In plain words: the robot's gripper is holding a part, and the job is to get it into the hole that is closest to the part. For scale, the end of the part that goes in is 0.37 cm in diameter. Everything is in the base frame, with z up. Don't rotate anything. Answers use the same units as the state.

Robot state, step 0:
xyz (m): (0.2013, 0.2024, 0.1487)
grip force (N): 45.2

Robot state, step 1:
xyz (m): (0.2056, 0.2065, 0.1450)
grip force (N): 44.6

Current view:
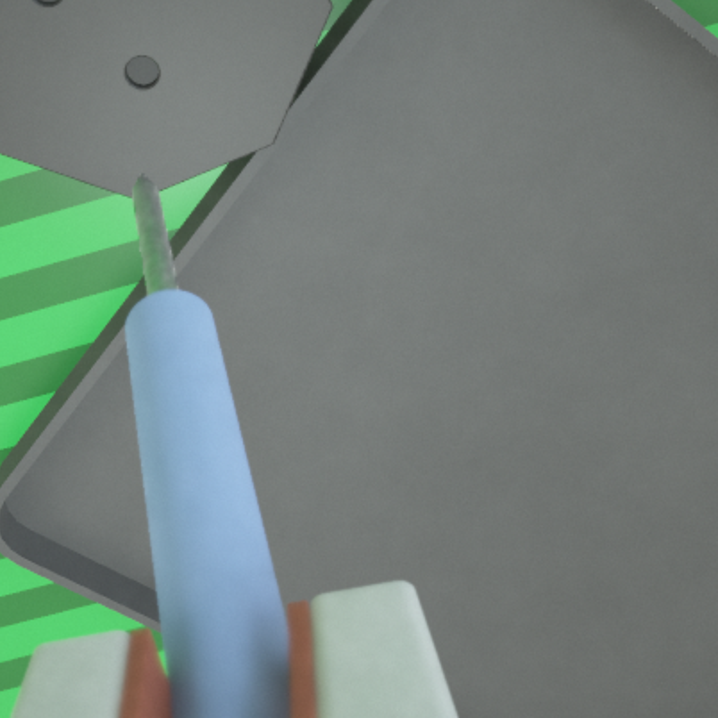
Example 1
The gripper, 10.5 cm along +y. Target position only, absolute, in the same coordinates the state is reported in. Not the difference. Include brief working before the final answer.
Now at (0.2056, 0.2065, 0.1450)
Move by (0.0000, 0.1050, 0.0000)
x: 0.2056 + 0.0000 = 0.2056
y: 0.2065 + 0.1050 = 0.3115
z: 0.1450 + 0.0000 = 0.1450
Answer: (0.2056, 0.3115, 0.1450)
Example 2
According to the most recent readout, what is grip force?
44.6 N
